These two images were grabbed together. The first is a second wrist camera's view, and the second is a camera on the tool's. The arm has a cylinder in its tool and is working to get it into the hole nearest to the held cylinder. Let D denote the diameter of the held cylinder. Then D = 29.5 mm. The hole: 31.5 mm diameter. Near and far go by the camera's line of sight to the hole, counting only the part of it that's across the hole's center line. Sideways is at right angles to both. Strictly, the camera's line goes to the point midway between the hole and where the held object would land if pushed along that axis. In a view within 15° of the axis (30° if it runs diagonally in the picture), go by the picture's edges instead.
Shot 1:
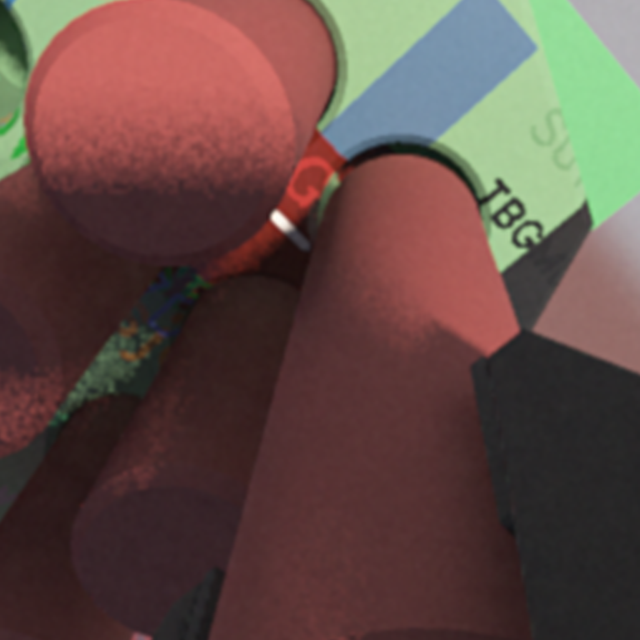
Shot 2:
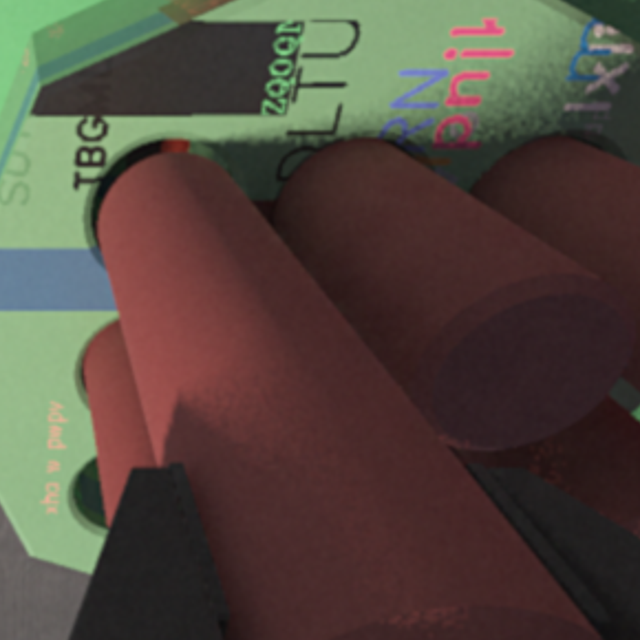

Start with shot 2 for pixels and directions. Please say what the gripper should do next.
It's lined up and straight, so push it straight in.
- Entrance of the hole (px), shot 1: (399, 224)
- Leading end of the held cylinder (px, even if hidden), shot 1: (400, 230)
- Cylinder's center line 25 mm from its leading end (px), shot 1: (402, 279)
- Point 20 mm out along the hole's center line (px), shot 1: (400, 260)
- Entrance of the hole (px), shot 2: (164, 215)
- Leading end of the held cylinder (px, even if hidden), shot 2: (167, 220)
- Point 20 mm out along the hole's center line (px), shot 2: (182, 252)
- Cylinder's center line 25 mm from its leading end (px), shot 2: (192, 270)
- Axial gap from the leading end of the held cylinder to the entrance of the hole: 3.6 mm
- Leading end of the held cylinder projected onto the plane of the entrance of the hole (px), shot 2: (164, 214)
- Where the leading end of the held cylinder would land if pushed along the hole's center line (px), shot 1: (400, 225)
